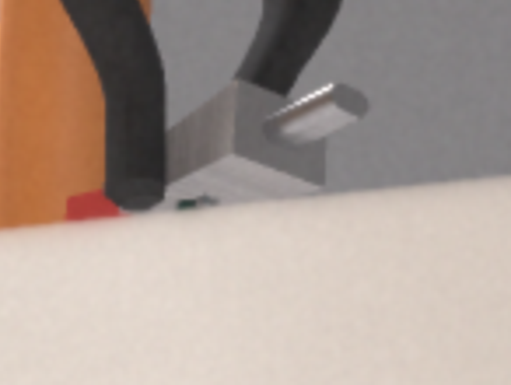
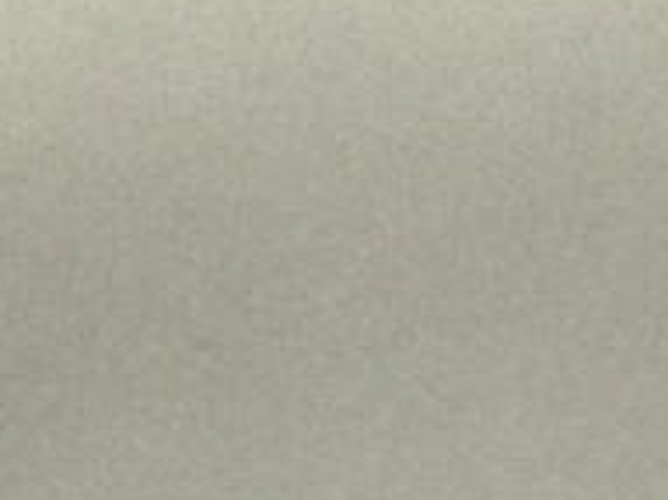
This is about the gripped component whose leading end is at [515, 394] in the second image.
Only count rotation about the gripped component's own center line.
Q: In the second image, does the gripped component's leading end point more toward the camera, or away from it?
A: away
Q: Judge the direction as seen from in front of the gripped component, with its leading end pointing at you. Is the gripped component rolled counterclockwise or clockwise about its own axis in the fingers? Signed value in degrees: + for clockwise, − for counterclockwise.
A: 6
